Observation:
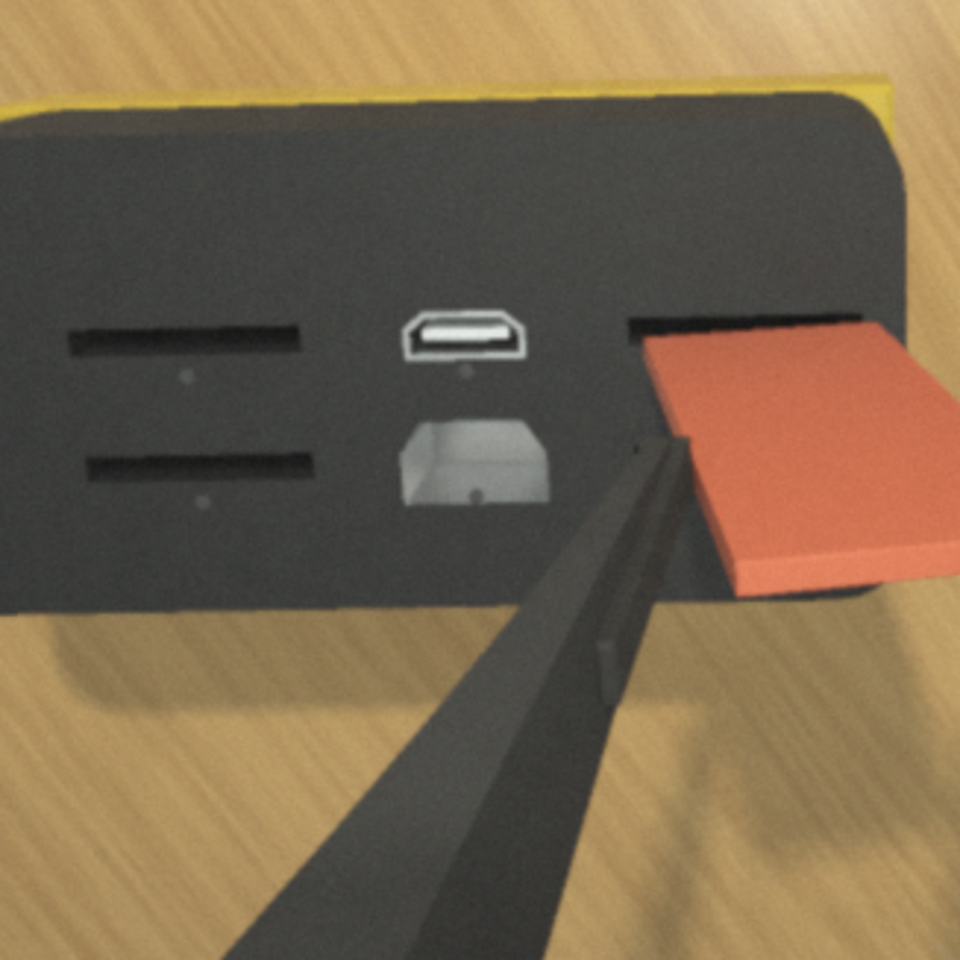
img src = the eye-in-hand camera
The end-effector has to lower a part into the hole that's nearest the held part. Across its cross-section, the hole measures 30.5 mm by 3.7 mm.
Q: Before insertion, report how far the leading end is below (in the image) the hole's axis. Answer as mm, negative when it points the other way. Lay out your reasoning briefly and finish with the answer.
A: Leading end at [762, 341], hole at [745, 329]
Gap along the axis ≈ 4.9 mm
Pushed straight in, it lands at [762, 332]
Its miss has a component of 2.8 px toward the bottom of the picture
Scale that way ≈ 7.51 px/mm
Offset = 2.8 / 7.51 = 0.4 mm
Answer: 0.4

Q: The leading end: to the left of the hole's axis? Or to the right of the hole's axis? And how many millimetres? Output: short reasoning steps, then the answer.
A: Leading end at [762, 341], hole at [745, 329]
Gap along the axis ≈ 4.9 mm
Pushed straight in, it lands at [762, 332]
Its miss has a component of 17.3 px to the right
Scale that way ≈ 7.73 px/mm
Offset = 17.3 / 7.73 = 2.2 mm
Answer: right, 2.2 mm

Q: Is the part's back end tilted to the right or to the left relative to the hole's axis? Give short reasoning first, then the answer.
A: Leading end at [762, 341]
50 mm back along its center line: [849, 466]
If it were straight, that would be at [748, 469]
The difference has a component of 101.1 px to the right
At about 10.43 px/mm, that's 101.1 / 10.43 = 9.7 mm
Its back end leans asin(9.7 / 50) = 11° that way, so its leading end points to the left
Answer: right
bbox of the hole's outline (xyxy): [627, 312, 864, 345]
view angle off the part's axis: 17 deg
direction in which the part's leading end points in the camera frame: [-0.18, -0.25, 0.95]
